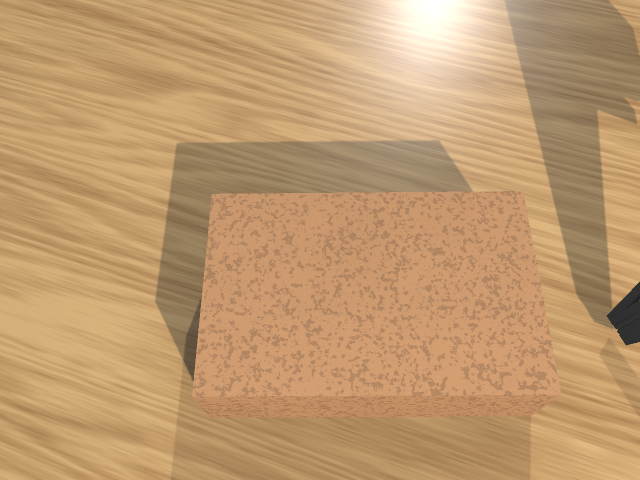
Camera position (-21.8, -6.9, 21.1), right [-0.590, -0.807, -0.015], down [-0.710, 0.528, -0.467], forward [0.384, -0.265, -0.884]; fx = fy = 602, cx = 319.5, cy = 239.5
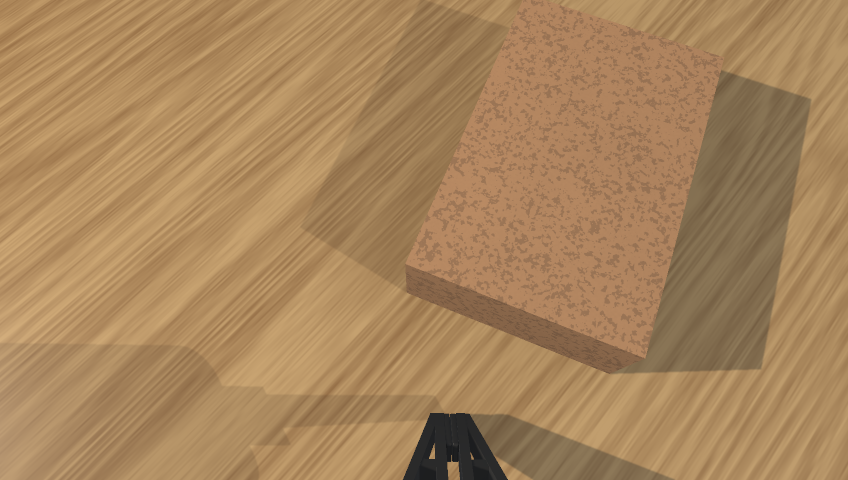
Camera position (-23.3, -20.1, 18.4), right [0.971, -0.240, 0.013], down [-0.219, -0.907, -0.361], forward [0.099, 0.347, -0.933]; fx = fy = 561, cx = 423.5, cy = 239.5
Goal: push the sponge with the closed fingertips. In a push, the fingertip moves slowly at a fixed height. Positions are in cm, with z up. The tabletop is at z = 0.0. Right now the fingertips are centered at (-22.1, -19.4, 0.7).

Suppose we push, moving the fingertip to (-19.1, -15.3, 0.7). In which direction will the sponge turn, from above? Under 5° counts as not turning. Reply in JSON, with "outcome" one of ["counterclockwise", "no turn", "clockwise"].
{"outcome": "no turn"}

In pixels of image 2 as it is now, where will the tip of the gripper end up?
(503, 272)
